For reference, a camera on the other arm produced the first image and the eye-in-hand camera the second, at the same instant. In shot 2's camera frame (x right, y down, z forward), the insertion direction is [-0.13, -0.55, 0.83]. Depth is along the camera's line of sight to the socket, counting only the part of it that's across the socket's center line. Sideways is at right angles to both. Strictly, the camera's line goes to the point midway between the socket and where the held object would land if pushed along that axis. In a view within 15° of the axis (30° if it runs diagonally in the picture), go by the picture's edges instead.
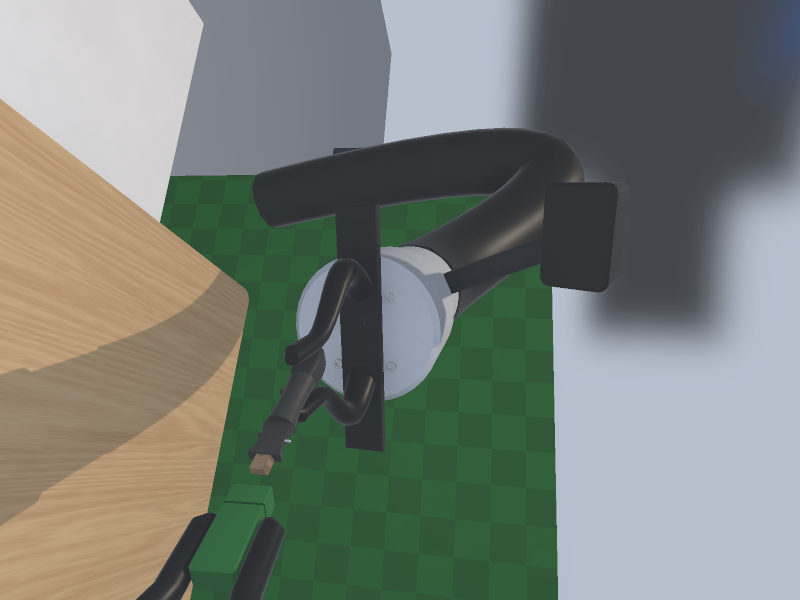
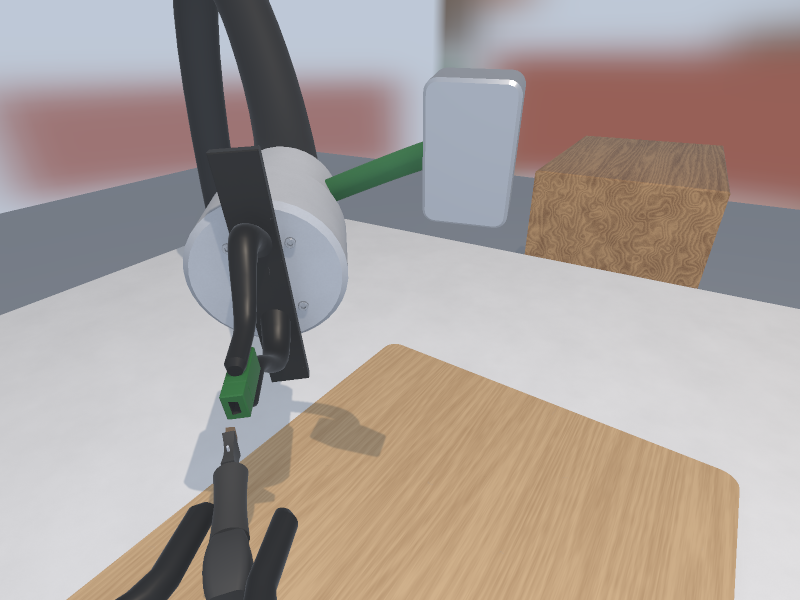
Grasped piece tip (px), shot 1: (257, 471)
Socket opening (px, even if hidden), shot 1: (254, 494)
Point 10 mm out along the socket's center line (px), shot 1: (267, 467)
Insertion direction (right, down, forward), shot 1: [-0.06, 0.39, -0.92]
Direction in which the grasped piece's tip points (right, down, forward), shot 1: [-0.15, 0.55, -0.82]
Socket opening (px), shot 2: (235, 407)
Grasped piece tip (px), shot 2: (231, 433)
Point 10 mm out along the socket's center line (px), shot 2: (228, 432)
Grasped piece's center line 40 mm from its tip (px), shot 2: (229, 553)
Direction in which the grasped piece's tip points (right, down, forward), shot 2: [-0.31, -0.44, 0.84]
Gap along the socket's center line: 8.2 mm
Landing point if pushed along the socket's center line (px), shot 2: (236, 412)
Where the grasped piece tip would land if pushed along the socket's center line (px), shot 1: (246, 494)
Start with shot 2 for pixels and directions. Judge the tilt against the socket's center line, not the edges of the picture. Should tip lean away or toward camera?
toward
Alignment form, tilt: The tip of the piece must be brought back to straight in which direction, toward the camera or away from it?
The tip must be brought back 9° toward the camera.
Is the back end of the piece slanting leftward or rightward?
It slants rightward.
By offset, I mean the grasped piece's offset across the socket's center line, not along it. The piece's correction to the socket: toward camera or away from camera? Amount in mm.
Toward camera, 2.1 mm.
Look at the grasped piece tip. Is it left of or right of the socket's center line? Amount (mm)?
Right, 0.8 mm
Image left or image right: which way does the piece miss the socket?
Image right
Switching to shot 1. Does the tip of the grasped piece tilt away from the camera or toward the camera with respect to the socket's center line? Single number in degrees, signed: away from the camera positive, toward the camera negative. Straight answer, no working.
12
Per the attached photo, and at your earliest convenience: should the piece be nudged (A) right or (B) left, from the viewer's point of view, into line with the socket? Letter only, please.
A
